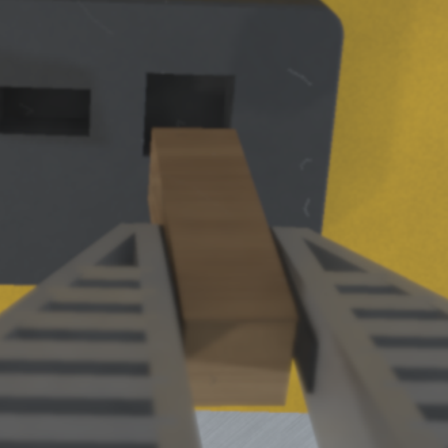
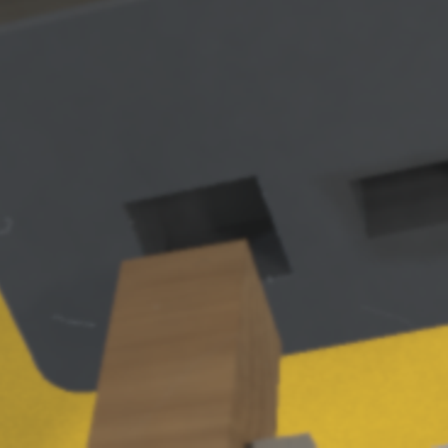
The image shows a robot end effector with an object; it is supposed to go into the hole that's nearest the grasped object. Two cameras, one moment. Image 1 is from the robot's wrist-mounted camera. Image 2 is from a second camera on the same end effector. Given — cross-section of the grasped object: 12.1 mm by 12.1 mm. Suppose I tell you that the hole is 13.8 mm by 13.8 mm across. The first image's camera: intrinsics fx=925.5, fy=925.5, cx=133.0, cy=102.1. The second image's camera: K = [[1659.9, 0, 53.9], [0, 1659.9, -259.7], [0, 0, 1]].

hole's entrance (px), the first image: x=187, y=116
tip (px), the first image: x=190, y=163
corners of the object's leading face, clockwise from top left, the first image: x=152, y=126, x=235, y=128, x=227, y=198, x=147, y=198
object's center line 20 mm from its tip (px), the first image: x=208, y=241
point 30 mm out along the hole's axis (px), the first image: x=205, y=191
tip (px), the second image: x=202, y=300
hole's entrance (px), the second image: x=209, y=240
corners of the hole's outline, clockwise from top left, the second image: x=124, y=204, x=256, y=176, x=293, y=275, x=165, y=301
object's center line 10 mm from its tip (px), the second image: x=193, y=374
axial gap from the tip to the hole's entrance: 11.4 mm
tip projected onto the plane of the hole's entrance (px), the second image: x=201, y=214
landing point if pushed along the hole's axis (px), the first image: x=185, y=137
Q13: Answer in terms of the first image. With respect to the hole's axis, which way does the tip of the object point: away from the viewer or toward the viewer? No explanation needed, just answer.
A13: toward
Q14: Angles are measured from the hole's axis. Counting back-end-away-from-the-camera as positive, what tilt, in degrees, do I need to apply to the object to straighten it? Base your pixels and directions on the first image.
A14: -8.9 degrees
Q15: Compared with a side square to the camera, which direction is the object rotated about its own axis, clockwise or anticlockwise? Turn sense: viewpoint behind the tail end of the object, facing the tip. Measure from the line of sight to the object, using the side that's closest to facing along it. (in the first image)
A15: clockwise
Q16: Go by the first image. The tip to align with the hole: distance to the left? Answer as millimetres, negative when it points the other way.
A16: -1.1
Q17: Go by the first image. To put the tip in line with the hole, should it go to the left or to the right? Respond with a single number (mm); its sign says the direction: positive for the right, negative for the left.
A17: 1.1
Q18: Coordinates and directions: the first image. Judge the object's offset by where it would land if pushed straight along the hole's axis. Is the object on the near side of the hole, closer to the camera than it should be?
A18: No
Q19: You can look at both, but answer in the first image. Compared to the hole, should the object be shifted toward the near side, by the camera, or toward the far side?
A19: Toward the near side, 3.4 mm.
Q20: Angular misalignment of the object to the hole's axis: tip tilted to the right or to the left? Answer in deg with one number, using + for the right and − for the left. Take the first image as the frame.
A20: -0.3
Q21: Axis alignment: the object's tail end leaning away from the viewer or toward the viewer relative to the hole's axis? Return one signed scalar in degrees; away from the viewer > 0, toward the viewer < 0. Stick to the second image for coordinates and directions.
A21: -7.4
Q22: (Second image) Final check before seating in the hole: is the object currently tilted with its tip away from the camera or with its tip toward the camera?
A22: It is tilted with its tip 7.4° away from the camera.
